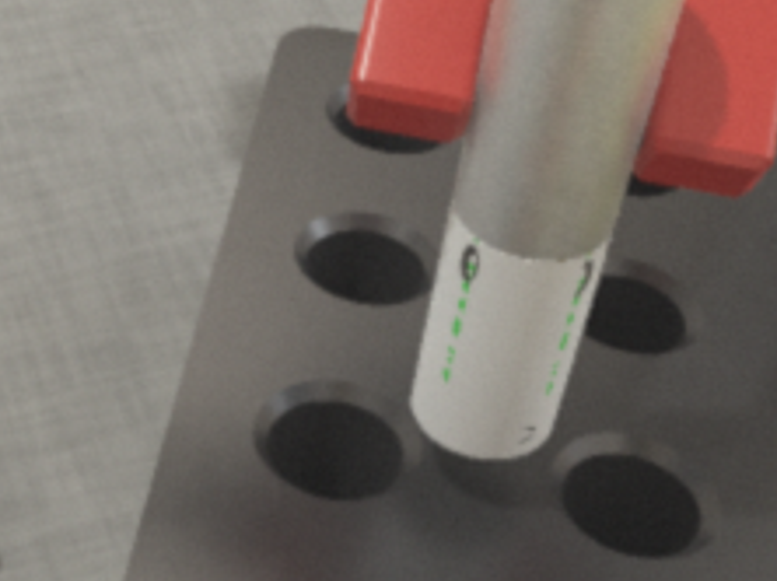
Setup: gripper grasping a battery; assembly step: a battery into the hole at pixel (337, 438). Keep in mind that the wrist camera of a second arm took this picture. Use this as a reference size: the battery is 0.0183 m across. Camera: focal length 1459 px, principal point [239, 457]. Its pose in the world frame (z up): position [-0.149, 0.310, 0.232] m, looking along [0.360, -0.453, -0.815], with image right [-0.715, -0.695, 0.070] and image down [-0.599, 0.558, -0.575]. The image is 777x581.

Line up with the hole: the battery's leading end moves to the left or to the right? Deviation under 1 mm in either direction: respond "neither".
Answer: left

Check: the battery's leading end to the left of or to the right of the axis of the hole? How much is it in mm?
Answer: 17.3 mm right

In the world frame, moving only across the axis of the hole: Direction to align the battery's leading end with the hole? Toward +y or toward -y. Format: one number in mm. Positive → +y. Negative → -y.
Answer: 10.7

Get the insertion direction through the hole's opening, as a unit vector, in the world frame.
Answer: [-0.09, 0.13, -0.99]

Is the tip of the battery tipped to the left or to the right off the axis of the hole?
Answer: right

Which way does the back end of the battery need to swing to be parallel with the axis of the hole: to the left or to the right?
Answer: right

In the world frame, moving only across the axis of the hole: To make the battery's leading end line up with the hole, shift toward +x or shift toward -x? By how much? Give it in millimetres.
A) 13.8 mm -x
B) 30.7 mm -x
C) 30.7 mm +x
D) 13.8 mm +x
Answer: D

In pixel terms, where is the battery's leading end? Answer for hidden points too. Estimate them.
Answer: [481, 409]

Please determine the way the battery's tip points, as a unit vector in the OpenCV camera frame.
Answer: [-0.06, 0.68, 0.73]

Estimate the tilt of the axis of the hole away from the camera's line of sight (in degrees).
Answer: 46

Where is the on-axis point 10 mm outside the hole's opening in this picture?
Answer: [348, 384]

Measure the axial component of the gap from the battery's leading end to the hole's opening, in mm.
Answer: 8.8

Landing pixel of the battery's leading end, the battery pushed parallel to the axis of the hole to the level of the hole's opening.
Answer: [467, 456]

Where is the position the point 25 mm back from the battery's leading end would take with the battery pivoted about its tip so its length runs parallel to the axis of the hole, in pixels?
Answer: [527, 256]

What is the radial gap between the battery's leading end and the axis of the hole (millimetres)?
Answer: 17.5
